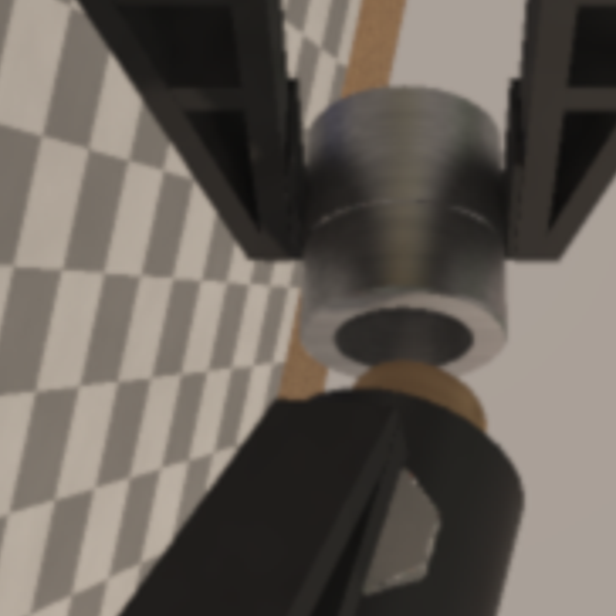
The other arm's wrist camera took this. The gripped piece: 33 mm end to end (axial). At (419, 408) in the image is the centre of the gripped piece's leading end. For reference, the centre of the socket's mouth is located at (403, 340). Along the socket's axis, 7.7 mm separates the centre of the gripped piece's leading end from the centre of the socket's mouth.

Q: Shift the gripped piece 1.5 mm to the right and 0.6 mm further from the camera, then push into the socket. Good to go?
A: No. That move goes the wrong way. Tilt the gripped piece's rear end 14 degrees to the right and 17 degrees further from the camera, pivoting on its leading end. Shift the gripped piece 1.5 mm to the left and 0.6 mm further from the camera. Then push it straight in.
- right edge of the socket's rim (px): (474, 340)
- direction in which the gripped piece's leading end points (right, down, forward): [0.26, -0.63, 0.73]
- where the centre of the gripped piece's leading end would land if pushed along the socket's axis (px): (419, 337)
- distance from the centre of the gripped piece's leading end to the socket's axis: 1.7 mm
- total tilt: 22 degrees
